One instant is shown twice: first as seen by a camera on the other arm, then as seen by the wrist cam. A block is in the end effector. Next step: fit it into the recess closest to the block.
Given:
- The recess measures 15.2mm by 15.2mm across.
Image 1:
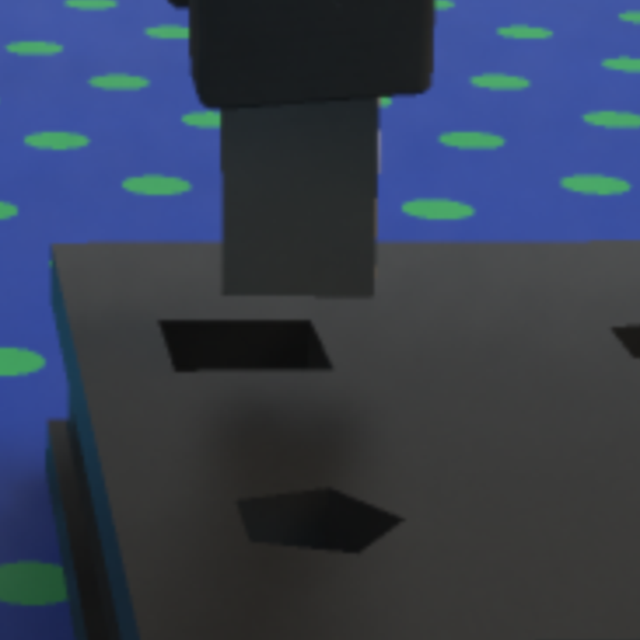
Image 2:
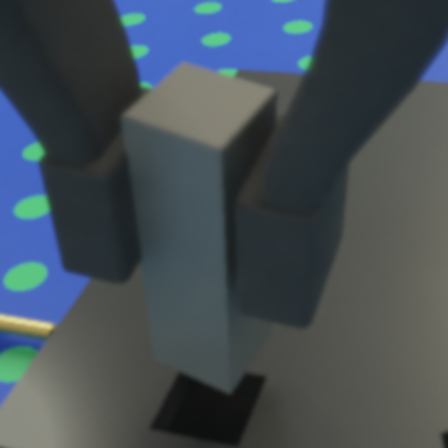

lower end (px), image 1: (301, 265)
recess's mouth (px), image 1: (244, 344)
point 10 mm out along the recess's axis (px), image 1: (250, 244)
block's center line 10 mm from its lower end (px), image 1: (301, 167)
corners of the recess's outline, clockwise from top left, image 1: (157, 320), (310, 319), (335, 370), (174, 371)
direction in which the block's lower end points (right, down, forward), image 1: [0.07, 0.83, 0.56]
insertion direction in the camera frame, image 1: [-0.01, 0.89, 0.45]
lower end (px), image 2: (214, 346)
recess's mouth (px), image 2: (209, 402)
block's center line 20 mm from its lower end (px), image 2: (209, 260)
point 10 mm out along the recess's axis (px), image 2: (201, 359)
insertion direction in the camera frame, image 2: [0.10, 0.79, 0.60]
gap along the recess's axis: 8 mm
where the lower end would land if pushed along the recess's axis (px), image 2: (220, 379)
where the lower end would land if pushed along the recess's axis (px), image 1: (295, 344)
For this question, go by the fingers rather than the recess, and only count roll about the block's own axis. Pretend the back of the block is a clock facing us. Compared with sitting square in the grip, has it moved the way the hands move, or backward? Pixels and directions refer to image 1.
It has moved the way the hands move, 11°.
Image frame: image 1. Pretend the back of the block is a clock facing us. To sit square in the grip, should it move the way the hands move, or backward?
It should move backward, 11°.
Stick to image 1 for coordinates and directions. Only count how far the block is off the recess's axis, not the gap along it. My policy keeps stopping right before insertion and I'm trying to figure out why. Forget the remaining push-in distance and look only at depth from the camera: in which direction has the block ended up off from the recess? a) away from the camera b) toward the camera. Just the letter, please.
a
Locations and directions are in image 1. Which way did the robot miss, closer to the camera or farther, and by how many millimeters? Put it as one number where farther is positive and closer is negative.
+1 mm
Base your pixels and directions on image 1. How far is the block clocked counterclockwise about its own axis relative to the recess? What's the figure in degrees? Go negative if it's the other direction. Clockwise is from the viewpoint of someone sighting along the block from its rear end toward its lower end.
-11
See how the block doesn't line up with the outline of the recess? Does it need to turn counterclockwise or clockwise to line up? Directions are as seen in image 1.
counterclockwise
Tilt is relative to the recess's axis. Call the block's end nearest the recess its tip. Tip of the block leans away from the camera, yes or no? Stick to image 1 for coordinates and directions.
Yes
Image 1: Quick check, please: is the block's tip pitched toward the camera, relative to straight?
No
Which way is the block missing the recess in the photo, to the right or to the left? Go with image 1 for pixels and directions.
It's missing it to the right.
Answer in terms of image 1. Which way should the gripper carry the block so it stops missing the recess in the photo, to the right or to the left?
It should carry it to the left.
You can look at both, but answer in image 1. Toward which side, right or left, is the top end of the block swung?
left
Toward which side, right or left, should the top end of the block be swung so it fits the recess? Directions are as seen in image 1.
right
